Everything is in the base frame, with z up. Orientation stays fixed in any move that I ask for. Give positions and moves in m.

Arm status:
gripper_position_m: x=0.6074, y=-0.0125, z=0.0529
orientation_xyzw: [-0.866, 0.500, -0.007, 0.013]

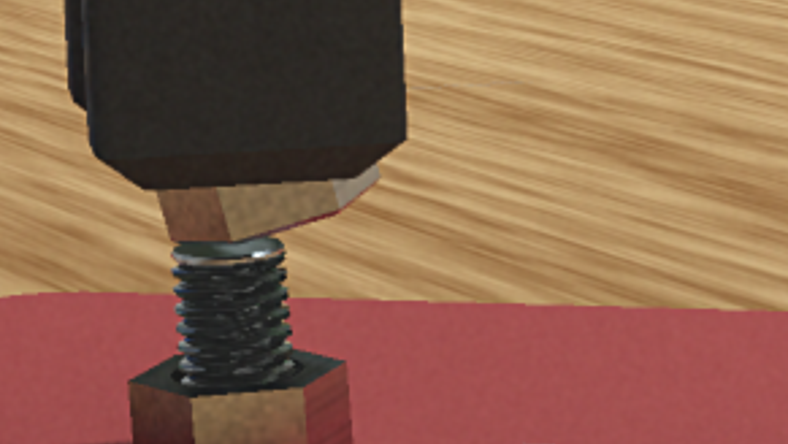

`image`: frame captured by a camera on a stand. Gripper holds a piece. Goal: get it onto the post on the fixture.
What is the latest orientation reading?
[-0.866, 0.500, -0.007, 0.013]
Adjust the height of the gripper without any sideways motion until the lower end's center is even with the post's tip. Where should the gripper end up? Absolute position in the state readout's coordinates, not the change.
x=0.6074, y=-0.0125, z=0.0517
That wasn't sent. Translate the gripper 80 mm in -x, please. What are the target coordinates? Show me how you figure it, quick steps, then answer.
Now at x=0.6074, y=-0.0125, z=0.0529
Move by x=-0.0800, y=0.0000, z=0.0000
x: 0.6074 - 0.0800 = 0.5274
y: -0.0125 + 0.0000 = -0.0125
z: 0.0529 + 0.0000 = 0.0529
So: x=0.5274, y=-0.0125, z=0.0529
